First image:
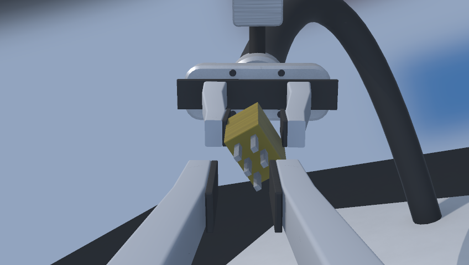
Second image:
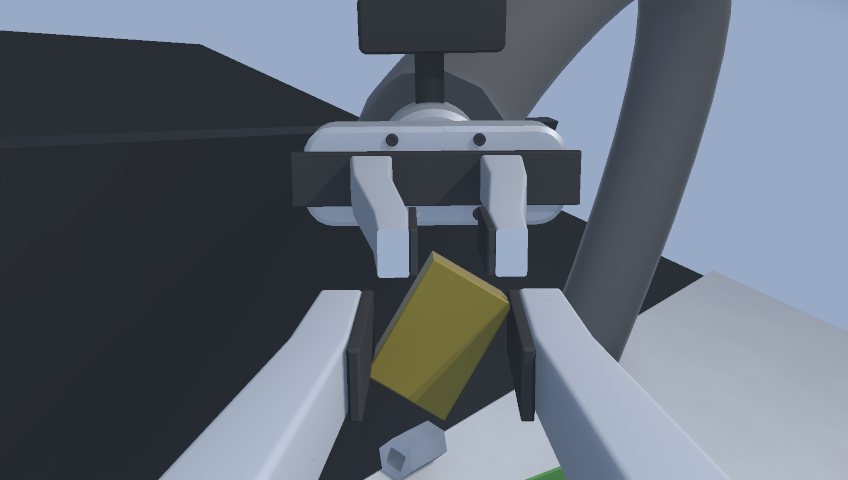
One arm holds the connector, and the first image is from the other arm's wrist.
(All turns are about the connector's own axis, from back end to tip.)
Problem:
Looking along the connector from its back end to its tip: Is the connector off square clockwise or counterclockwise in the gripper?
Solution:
clockwise
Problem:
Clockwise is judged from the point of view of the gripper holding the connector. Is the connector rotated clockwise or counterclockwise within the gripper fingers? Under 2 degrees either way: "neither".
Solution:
clockwise
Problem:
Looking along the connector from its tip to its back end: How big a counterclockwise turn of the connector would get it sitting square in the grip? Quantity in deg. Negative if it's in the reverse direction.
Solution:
-30.9
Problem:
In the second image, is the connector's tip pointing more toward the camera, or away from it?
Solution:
away
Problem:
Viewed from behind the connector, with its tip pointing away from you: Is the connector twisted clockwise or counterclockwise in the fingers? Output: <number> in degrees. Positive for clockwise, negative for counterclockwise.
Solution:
30.9
